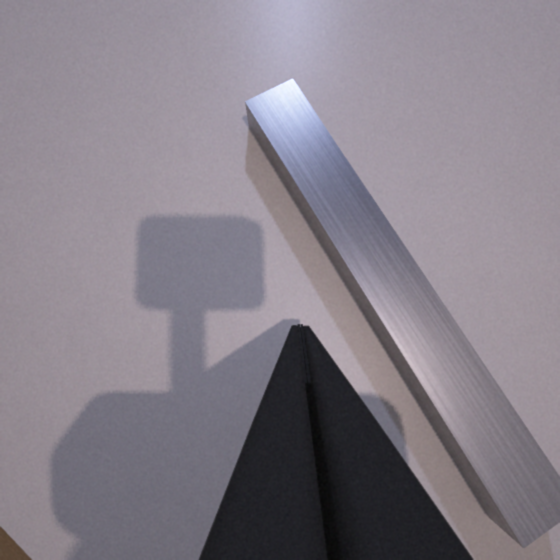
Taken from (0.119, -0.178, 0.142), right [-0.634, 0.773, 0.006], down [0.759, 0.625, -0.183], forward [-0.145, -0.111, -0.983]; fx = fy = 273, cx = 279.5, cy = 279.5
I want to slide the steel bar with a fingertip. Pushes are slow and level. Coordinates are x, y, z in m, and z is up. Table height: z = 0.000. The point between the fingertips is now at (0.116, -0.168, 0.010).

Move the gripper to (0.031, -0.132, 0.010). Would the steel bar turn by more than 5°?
Yes.

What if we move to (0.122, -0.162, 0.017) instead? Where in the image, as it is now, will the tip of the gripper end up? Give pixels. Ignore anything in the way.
(301, 359)

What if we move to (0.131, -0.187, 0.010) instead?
(247, 337)

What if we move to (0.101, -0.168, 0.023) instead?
(323, 311)
